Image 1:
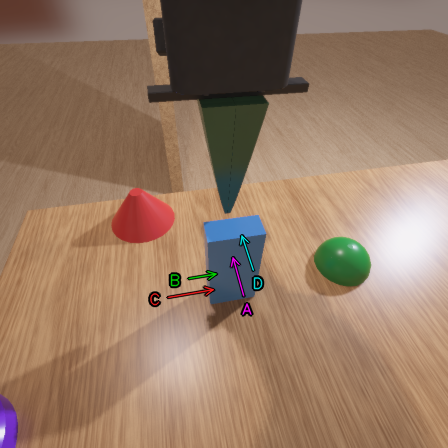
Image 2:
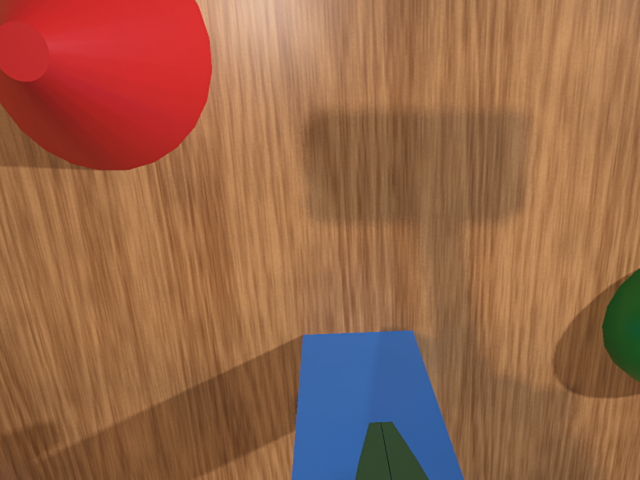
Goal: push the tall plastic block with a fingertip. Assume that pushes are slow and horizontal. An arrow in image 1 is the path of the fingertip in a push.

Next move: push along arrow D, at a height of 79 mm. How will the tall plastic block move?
It starts to tip over.
